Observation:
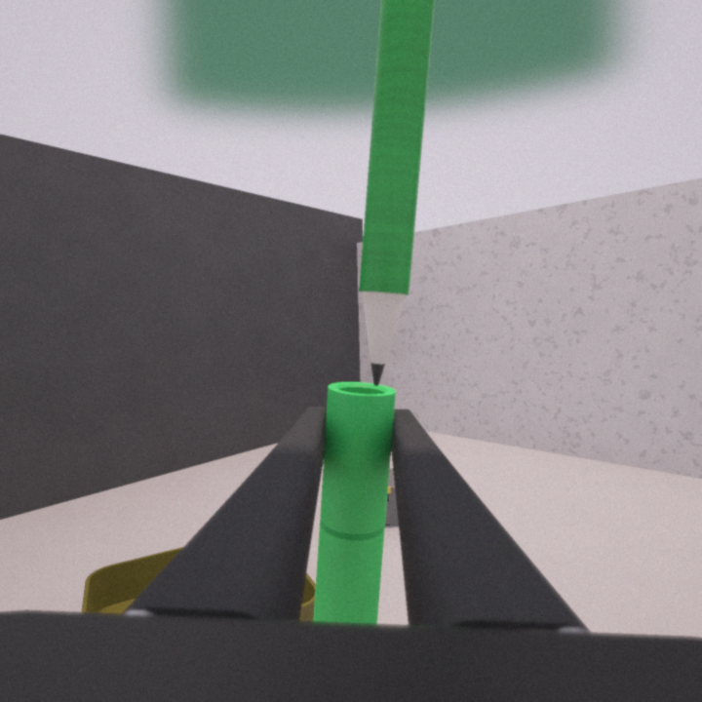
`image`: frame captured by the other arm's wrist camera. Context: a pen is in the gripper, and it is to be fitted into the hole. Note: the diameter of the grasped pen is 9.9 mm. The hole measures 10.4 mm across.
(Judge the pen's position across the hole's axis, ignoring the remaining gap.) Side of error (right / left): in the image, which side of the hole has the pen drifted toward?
Right
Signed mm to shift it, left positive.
2.9 mm
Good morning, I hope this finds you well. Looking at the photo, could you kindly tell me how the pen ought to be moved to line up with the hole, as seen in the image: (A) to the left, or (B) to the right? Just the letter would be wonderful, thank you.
A
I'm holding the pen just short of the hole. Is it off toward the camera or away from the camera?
It's off toward the camera.
